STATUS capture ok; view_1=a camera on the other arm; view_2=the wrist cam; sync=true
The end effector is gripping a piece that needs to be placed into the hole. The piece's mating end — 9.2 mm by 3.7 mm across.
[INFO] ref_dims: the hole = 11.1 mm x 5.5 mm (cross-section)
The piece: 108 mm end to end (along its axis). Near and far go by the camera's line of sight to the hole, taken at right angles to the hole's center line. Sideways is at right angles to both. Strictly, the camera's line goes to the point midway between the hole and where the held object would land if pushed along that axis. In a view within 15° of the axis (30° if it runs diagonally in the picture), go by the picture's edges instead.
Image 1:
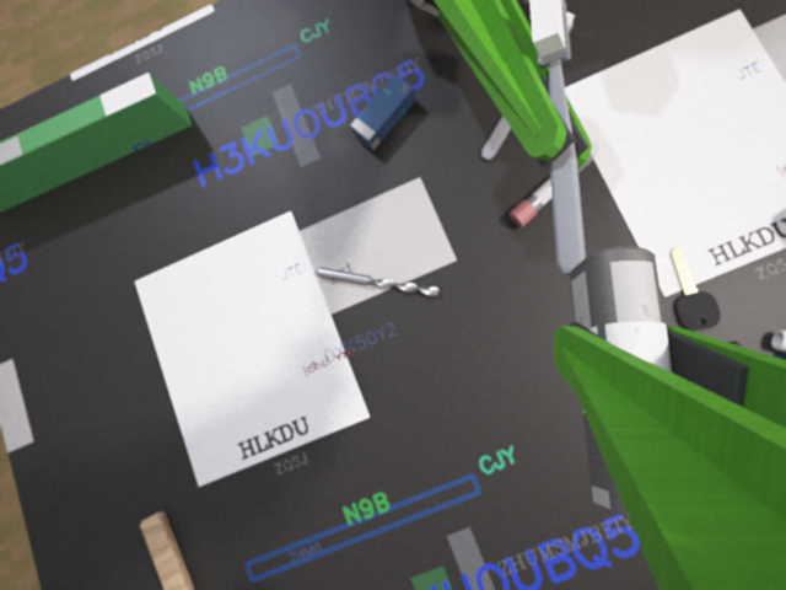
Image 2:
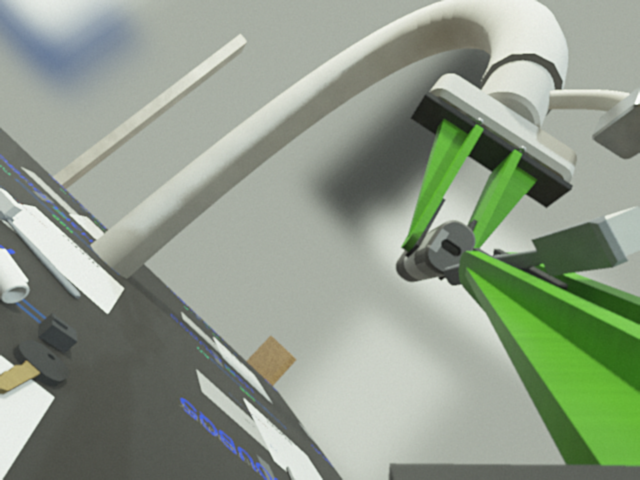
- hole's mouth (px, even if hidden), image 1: x=608, y=261
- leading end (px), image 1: x=572, y=273
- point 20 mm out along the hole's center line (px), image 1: x=601, y=201
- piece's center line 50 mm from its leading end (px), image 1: x=560, y=139
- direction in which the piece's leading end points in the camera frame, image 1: [-0.01, 0.97, -0.26]
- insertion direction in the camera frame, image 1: [0.00, 0.97, -0.26]
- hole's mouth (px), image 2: x=451, y=247
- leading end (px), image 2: x=447, y=277
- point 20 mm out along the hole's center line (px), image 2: x=467, y=241
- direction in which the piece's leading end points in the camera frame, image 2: [-0.01, 0.18, 0.98]
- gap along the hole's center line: 0.2 mm
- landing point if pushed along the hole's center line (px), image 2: x=447, y=277
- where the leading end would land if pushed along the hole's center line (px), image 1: x=572, y=273

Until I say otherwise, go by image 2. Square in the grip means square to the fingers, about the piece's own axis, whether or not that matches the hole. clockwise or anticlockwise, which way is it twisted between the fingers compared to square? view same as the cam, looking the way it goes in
anticlockwise

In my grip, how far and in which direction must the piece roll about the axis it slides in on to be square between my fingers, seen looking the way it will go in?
22.7° clockwise

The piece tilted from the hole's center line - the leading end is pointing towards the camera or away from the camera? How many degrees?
away, 0.5 deg

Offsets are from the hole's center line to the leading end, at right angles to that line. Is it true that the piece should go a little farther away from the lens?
Yes

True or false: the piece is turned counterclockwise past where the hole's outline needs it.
False

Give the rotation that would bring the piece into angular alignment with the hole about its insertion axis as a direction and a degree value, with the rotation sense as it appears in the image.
anticlockwise 32.9 deg

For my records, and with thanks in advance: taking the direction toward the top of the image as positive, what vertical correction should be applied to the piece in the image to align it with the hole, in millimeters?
+13.2 mm

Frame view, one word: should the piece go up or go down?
up

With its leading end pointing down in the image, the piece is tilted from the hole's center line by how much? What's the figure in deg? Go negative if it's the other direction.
0.7
